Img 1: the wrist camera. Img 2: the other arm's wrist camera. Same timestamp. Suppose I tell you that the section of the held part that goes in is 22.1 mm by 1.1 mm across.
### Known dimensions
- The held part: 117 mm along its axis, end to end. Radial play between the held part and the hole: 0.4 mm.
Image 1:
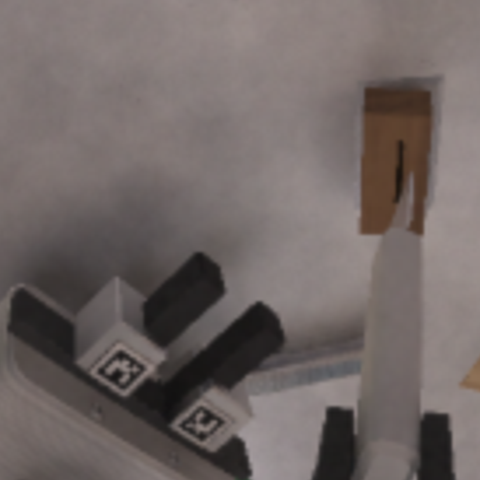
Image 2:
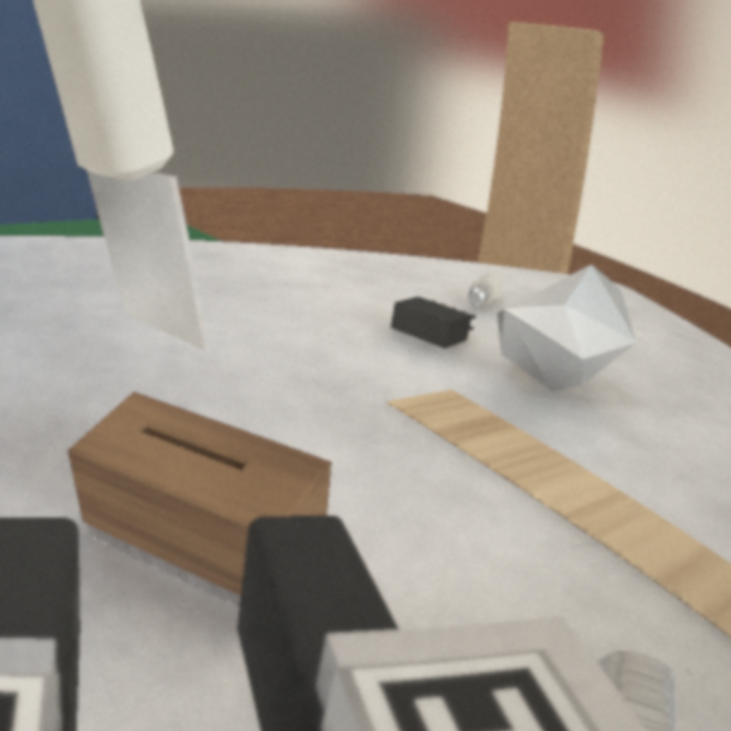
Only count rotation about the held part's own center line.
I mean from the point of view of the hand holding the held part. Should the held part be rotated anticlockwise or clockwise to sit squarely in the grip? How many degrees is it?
15.4° anticlockwise
